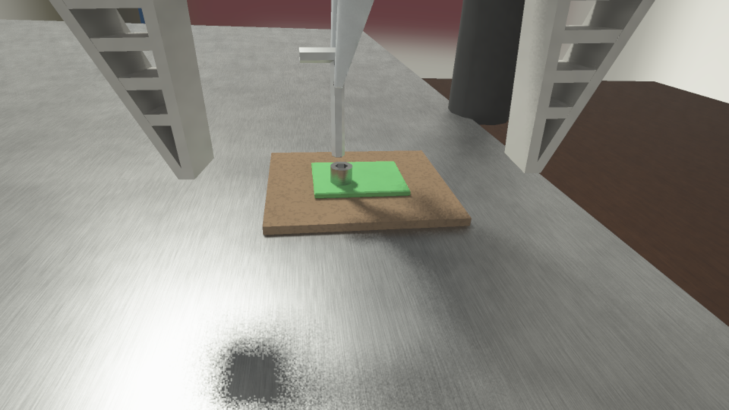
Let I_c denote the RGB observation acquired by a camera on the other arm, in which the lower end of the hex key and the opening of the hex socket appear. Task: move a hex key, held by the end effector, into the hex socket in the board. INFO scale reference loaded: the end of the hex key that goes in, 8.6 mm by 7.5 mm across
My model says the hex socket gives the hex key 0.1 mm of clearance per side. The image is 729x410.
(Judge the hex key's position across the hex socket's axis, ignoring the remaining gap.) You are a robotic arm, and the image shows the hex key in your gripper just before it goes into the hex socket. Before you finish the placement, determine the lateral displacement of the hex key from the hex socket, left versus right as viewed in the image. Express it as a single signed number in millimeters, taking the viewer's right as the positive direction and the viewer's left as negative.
-2.3 mm

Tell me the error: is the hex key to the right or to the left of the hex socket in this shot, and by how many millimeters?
To the left, 2.3 millimeters

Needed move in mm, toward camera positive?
-2.6 mm

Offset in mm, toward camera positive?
2.6 mm
